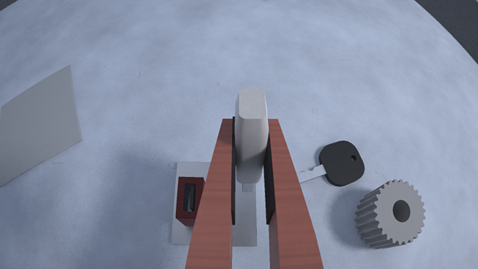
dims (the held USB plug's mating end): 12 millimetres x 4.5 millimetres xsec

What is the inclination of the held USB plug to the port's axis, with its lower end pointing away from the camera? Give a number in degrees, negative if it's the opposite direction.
-7
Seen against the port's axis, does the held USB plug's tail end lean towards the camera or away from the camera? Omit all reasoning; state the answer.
Away
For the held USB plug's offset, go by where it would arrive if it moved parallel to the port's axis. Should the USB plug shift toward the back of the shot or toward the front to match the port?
Toward the front
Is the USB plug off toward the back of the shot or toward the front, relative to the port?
Toward the back
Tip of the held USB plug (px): (247, 179)
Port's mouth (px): (189, 197)
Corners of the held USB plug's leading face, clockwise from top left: (242, 167), (252, 167), (252, 192), (242, 192)
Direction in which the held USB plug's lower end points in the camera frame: [0.00, 0.59, 0.81]
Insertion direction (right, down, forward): [-0.03, 0.48, 0.88]
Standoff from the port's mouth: 1.8 mm
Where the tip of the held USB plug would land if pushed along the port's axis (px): (247, 181)
